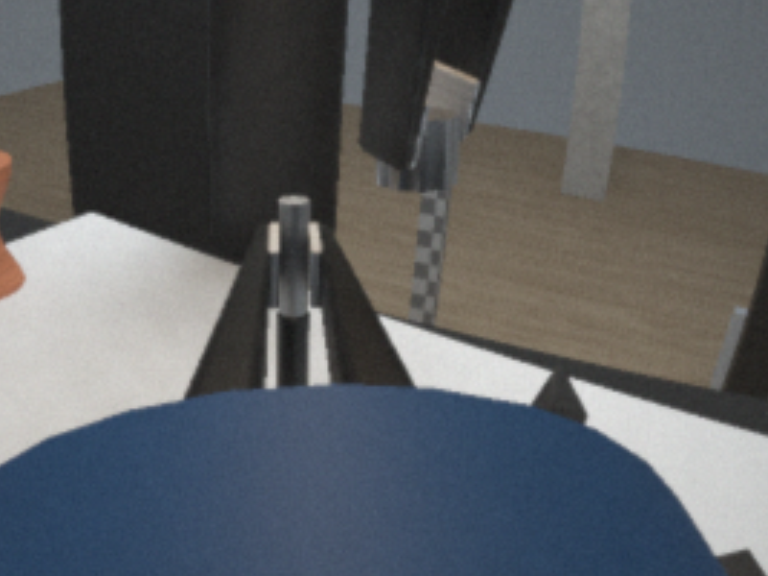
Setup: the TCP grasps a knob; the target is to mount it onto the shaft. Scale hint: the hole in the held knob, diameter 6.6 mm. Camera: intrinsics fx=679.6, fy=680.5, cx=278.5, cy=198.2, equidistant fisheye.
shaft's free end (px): (293, 200)
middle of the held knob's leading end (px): (416, 180)
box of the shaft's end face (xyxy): [279, 196, 308, 204]
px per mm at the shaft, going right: 4.7
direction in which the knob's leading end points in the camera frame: [0.04, 0.96, 0.29]
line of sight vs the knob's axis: 74°
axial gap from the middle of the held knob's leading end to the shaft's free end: 2 mm
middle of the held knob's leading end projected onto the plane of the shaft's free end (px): (415, 187)
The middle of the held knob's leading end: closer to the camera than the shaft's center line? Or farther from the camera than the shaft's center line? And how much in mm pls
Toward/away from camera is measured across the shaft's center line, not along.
farther, 14 mm
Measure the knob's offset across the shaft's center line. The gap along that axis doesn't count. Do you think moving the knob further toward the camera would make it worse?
No
